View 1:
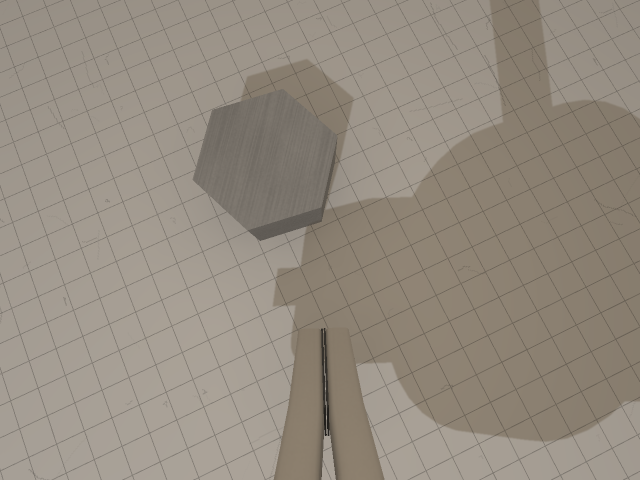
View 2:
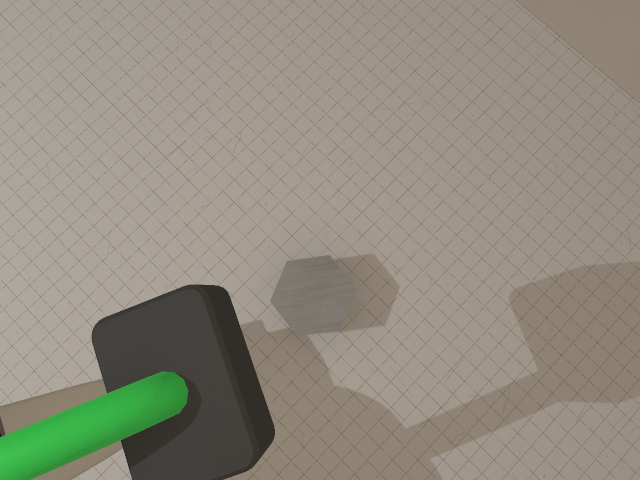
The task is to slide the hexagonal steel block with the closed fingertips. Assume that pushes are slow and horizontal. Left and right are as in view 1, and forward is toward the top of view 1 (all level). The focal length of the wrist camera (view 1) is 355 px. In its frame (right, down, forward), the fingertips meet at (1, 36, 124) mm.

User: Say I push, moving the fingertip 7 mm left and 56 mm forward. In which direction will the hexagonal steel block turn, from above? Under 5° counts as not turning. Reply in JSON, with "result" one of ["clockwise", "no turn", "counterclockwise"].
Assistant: {"result": "counterclockwise"}

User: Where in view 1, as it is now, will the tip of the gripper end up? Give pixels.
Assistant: (303, 186)

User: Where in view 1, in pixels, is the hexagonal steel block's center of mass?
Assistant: (270, 169)
